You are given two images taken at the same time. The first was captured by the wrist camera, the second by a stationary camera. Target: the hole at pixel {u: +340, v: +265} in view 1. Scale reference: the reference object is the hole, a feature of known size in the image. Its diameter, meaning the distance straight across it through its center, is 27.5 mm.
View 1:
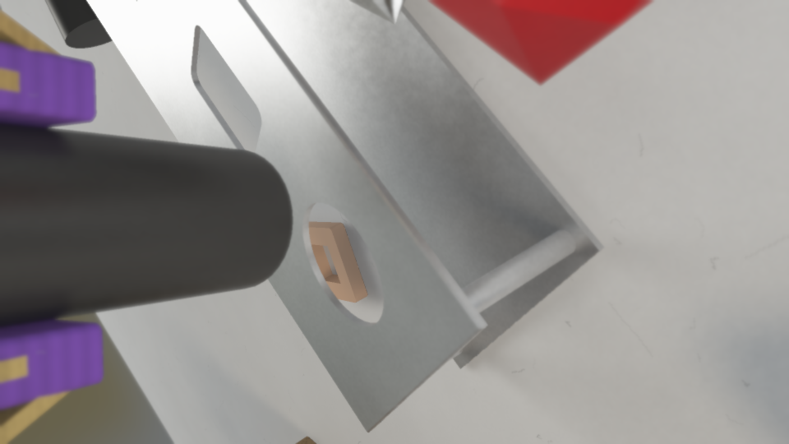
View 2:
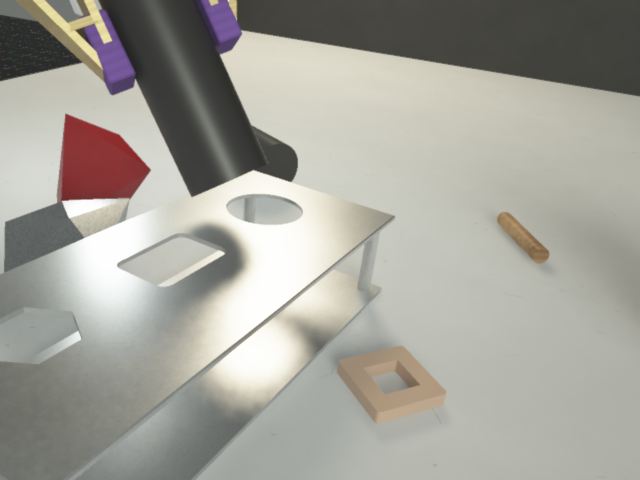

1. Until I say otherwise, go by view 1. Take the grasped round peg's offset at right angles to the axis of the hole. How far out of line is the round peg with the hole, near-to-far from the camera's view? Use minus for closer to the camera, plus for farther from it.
+3.0 mm

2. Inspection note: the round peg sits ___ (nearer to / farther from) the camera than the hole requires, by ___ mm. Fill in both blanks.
Farther from, 3.0 mm

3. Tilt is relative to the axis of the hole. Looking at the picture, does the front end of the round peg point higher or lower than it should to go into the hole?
lower

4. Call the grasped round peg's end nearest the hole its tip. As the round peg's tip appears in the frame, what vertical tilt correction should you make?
Tip tilted up

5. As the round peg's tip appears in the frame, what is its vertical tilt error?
Tip tilted down

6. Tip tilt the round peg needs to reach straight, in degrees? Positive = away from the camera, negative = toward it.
-31.9°

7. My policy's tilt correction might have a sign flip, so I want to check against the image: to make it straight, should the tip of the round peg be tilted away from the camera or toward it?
The tip should be tilted toward the camera.

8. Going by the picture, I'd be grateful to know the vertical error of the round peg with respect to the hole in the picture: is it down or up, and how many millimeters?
Up, 17.1 mm

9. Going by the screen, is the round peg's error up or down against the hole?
The error is up on the screen.

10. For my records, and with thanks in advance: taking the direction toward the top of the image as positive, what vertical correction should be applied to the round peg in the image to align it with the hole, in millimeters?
-17.1 mm
